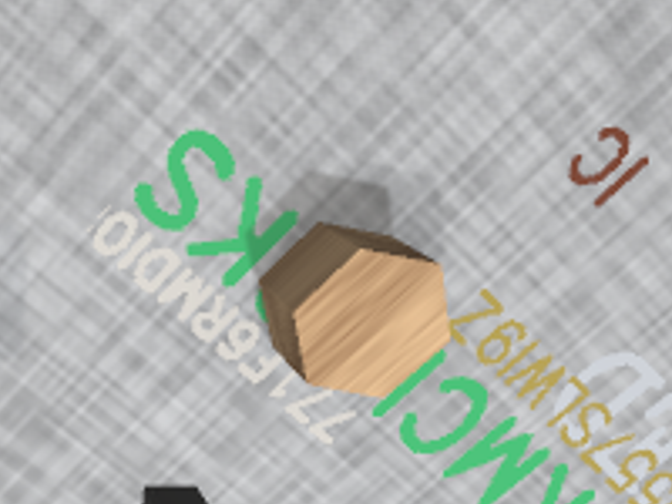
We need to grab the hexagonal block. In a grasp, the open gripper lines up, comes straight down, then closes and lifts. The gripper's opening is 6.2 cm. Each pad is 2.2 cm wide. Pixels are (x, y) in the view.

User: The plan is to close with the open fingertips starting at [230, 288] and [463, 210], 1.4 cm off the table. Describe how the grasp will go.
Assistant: It's held firmly, and lifts cleanly.
